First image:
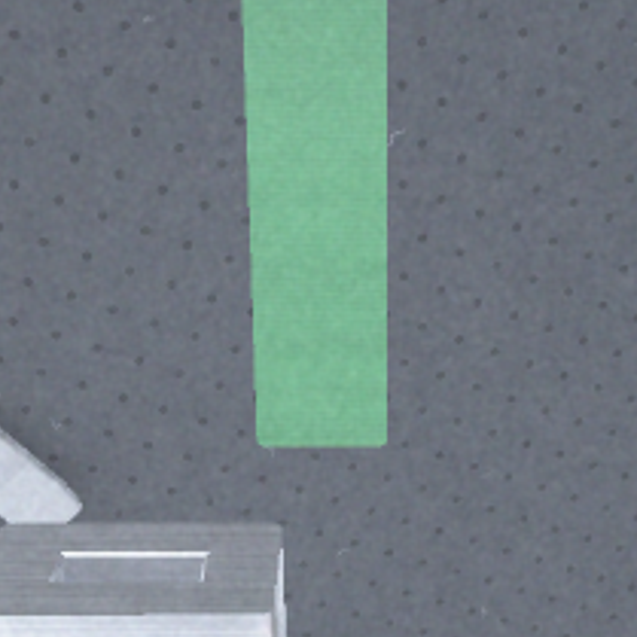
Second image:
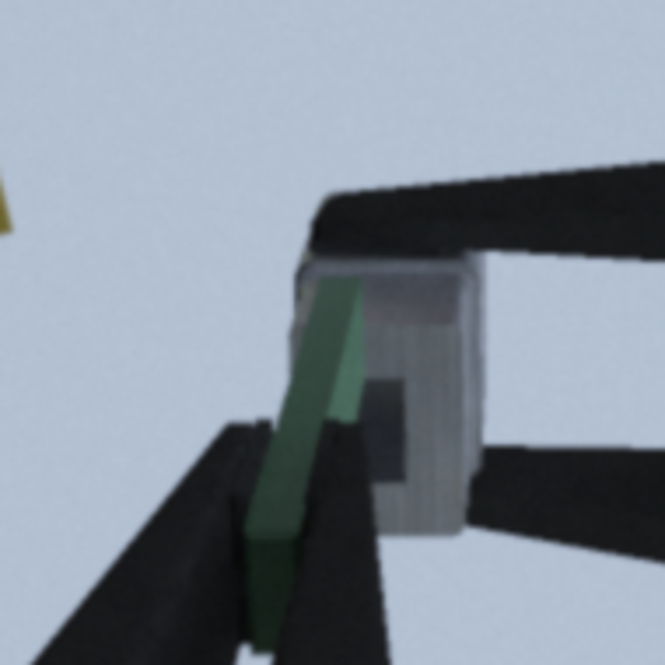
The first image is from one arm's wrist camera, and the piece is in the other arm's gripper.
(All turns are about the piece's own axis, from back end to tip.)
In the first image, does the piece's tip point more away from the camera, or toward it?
away
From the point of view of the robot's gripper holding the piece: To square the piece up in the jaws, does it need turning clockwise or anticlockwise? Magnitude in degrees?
0°
